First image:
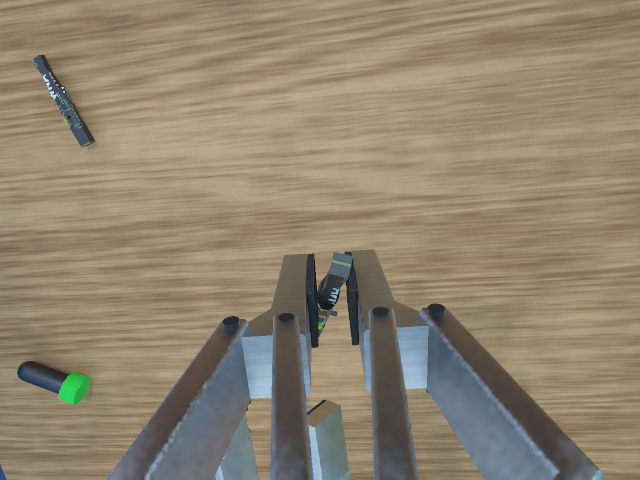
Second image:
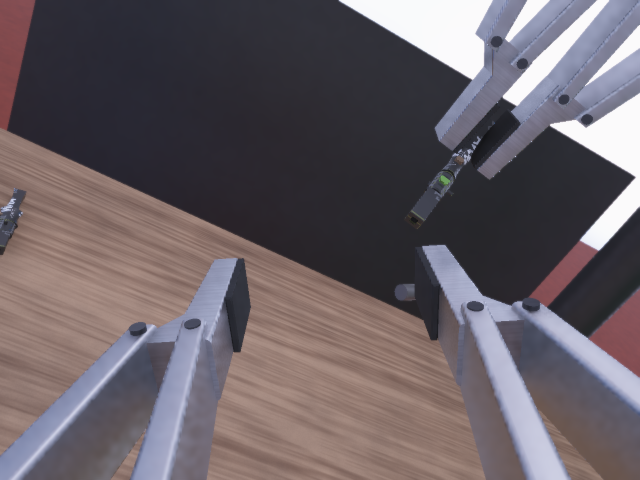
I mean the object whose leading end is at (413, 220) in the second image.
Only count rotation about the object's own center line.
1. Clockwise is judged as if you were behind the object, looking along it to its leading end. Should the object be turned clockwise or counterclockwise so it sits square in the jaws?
counterclockwise
